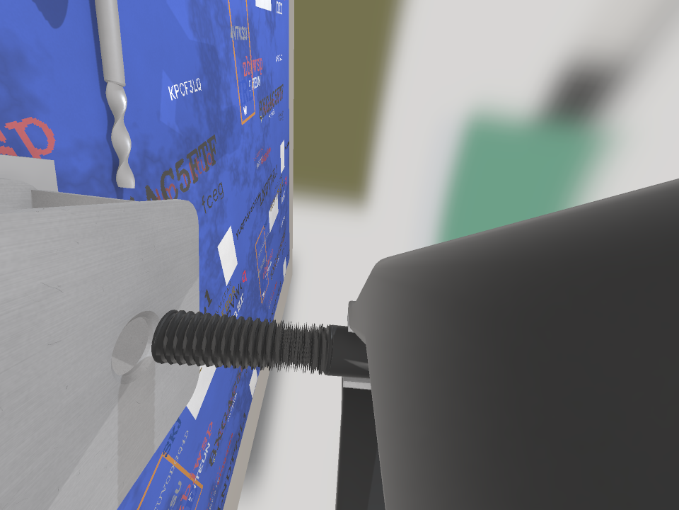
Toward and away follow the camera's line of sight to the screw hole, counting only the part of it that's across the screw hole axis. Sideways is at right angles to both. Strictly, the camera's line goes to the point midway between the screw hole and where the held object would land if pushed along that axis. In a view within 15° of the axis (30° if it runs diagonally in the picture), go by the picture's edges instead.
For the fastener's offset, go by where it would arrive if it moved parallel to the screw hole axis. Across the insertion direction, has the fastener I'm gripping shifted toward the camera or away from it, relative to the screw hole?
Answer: It has shifted toward the camera.

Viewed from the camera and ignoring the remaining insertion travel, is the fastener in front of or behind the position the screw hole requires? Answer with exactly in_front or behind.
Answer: in_front

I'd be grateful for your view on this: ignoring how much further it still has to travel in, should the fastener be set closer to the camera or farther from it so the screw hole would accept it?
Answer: farther

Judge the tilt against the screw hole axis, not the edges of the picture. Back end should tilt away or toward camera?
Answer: toward

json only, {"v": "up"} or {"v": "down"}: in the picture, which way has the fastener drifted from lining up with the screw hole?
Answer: {"v": "up"}

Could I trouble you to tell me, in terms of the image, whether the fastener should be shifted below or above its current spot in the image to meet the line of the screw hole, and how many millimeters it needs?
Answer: Below, 3.6 mm
